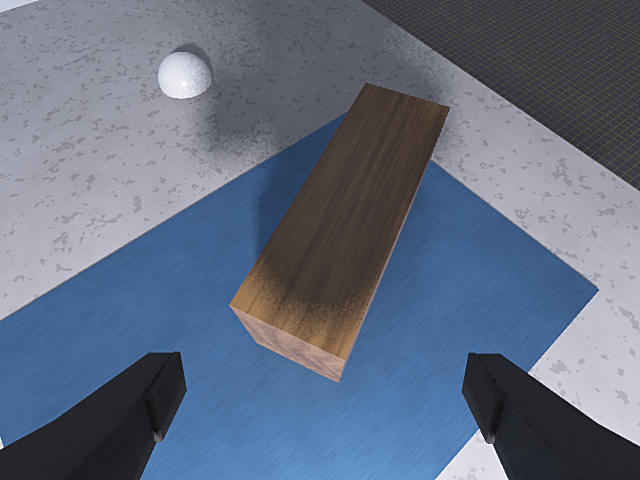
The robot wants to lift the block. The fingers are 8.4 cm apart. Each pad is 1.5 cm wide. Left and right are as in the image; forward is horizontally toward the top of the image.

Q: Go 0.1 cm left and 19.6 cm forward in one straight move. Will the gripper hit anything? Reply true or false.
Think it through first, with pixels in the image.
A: Path of the gripper's tip: (323, 371) to (320, 8)
Height above the table: 13.3 cm to 13.3 cm
Nothing is in the way.
Answer: false
